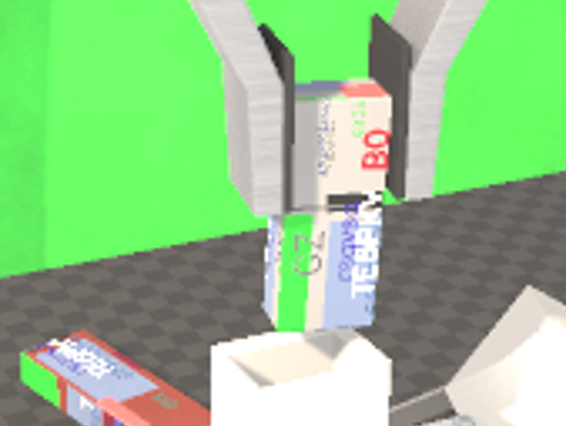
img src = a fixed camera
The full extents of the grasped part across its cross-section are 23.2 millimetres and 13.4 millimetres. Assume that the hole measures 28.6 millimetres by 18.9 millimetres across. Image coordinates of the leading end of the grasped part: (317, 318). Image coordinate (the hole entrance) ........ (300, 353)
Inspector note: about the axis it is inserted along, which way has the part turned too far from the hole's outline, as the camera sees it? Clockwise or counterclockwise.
clockwise
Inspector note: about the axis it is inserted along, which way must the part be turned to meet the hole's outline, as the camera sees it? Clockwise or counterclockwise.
counterclockwise
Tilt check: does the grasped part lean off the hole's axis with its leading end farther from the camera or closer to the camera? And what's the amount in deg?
1° closer
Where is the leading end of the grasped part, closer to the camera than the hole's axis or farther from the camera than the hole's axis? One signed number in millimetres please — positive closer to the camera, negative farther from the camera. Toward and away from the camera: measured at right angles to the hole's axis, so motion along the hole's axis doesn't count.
-7
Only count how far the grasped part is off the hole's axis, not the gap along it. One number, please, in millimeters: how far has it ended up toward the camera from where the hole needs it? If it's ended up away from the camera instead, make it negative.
-7 mm
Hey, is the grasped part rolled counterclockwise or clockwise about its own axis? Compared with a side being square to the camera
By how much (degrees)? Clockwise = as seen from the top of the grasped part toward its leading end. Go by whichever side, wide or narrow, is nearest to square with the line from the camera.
19° counterclockwise
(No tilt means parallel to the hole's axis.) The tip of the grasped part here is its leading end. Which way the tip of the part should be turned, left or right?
It should be turned to the right.
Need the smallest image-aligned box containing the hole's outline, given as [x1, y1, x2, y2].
[229, 325, 372, 383]
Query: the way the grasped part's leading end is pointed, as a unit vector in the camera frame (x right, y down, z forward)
[-0.03, 0.88, 0.48]
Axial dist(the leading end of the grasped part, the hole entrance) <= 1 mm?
no
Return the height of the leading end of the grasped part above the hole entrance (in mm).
6
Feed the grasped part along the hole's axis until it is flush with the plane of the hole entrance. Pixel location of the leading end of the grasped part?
(316, 341)
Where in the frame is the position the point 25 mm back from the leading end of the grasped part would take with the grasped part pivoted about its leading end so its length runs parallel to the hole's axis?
(319, 222)
